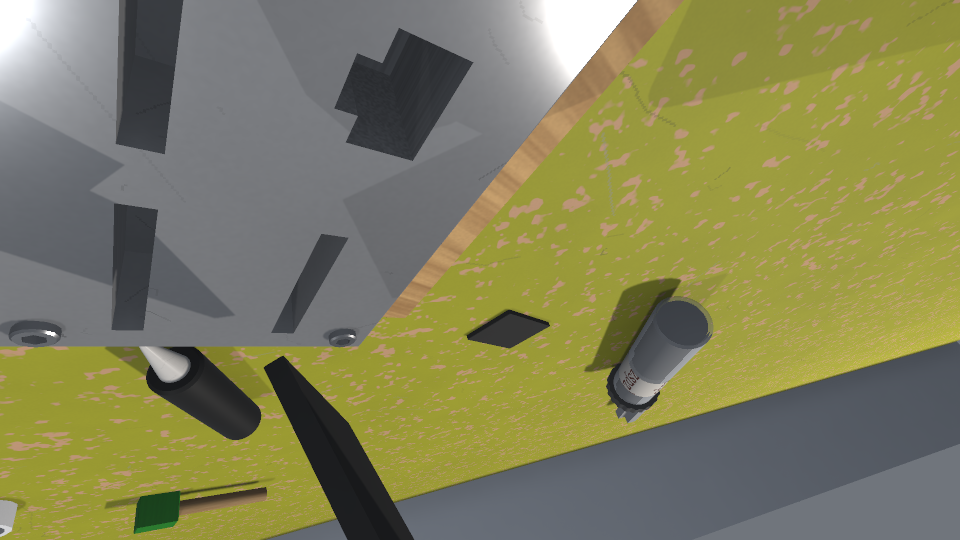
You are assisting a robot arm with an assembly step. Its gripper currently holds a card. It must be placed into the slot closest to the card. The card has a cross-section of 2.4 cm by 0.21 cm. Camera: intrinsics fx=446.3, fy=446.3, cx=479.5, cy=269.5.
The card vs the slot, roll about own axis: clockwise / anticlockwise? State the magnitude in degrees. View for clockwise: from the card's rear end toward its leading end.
Anticlockwise, 34°

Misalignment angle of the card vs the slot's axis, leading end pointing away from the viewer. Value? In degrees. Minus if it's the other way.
+10

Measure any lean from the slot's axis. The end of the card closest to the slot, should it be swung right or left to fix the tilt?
It should be swung right.

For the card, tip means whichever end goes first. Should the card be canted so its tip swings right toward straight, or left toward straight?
Right

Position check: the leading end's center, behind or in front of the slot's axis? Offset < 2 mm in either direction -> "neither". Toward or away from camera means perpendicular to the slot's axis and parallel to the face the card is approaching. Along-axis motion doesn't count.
neither

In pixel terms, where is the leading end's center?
(313, 399)

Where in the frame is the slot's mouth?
(305, 290)

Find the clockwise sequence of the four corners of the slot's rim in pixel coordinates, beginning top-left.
(321, 233), (348, 237), (293, 333), (270, 332)

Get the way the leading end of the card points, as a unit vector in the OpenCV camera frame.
[-0.60, -0.65, 0.47]

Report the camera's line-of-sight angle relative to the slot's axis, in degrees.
58°

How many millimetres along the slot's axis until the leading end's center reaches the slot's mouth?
16 mm

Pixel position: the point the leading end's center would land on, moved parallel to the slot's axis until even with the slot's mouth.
(305, 291)
